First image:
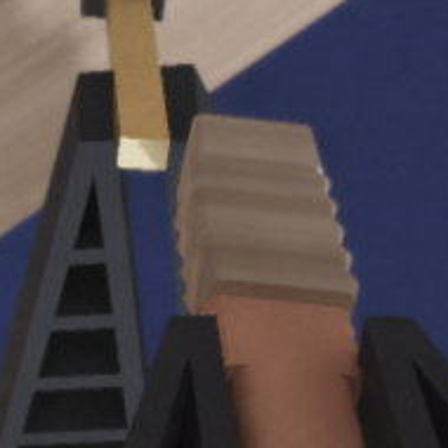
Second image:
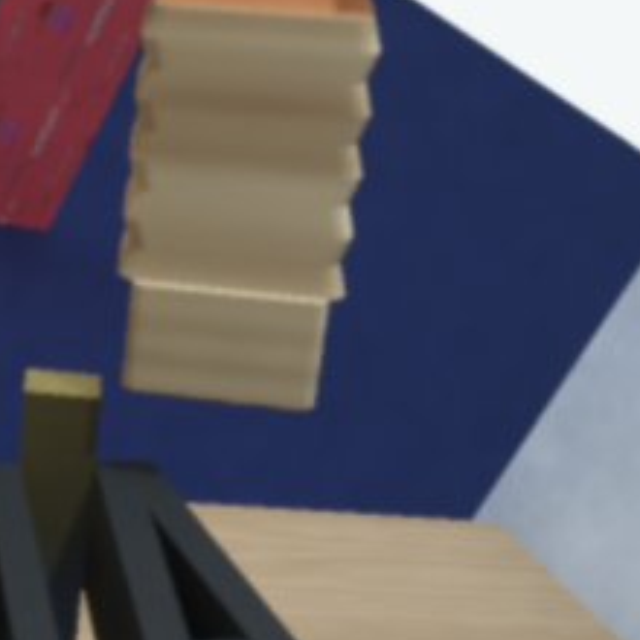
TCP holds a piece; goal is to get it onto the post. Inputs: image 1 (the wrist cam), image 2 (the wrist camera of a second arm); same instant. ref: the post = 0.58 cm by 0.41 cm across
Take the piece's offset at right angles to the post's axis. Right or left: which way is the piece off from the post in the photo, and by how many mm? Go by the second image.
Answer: Right, 11.5 mm
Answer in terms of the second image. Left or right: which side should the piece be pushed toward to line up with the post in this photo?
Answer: left
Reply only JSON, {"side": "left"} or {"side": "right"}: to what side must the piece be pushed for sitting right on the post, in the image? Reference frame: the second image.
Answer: {"side": "left"}
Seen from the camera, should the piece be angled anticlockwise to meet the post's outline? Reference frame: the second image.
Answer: Yes
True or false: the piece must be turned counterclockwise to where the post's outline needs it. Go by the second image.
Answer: True
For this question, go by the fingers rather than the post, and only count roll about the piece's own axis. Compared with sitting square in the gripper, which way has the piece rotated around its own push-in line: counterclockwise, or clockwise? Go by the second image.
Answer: It has rotated clockwise, by 7.6 degrees.
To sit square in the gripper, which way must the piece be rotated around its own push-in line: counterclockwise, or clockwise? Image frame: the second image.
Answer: It must be rotated counterclockwise, by 7.6 degrees.
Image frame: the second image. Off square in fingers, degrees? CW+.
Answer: +7.6°
